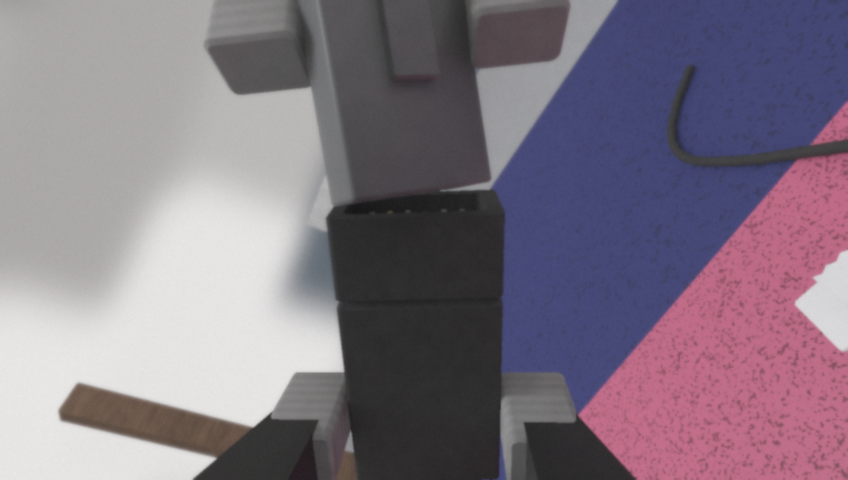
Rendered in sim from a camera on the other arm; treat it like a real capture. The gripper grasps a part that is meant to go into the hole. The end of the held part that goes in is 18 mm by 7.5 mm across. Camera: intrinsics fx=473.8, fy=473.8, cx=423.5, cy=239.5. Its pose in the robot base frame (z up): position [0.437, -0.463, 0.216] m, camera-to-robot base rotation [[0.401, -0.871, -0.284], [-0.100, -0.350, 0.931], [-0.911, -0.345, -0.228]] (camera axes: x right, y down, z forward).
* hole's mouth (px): x=416, y=203
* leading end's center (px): x=413, y=193
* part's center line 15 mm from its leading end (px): x=392, y=63
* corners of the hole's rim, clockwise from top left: x=352, y=197, x=482, y=192, x=489, y=210, x=341, y=214
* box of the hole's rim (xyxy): [341, 192, 489, 214]
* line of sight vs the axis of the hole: 74°
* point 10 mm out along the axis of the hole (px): x=412, y=128
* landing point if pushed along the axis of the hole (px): x=415, y=222
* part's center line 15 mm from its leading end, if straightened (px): x=407, y=56
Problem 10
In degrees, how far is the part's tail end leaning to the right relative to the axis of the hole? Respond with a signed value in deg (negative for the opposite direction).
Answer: -6
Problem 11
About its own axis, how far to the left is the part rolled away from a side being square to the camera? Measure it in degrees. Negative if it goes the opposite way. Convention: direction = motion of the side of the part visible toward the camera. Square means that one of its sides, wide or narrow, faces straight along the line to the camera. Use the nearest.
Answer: -28
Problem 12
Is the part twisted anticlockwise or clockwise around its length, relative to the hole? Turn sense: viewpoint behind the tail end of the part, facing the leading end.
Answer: anticlockwise
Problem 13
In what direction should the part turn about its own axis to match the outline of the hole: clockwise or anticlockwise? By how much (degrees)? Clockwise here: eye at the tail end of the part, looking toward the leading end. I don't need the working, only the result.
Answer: 32° clockwise
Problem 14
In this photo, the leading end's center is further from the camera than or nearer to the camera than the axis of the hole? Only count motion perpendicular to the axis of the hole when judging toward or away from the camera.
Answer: nearer
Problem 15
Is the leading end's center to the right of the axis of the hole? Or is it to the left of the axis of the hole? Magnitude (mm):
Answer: 0 mm
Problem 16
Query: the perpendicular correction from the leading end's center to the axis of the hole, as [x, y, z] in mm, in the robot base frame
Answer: [0.4, 8.2, -0.7]
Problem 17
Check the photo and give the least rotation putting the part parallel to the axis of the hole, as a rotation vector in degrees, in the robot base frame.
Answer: [7, 5, -15]
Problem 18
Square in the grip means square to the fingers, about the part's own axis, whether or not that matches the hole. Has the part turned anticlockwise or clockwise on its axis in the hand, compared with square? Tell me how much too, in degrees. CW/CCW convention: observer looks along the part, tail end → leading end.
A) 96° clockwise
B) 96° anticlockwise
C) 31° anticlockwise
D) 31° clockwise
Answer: C
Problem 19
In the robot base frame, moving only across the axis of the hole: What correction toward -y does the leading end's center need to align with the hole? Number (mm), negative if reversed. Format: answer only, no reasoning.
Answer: -8
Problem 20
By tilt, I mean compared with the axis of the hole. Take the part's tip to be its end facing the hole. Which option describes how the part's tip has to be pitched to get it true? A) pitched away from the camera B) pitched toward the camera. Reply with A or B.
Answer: A
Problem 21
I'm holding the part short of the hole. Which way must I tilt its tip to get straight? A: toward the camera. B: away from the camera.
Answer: B
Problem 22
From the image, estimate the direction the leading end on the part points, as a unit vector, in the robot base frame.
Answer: [-0.81, -0.29, -0.50]
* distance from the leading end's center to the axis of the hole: 8 mm
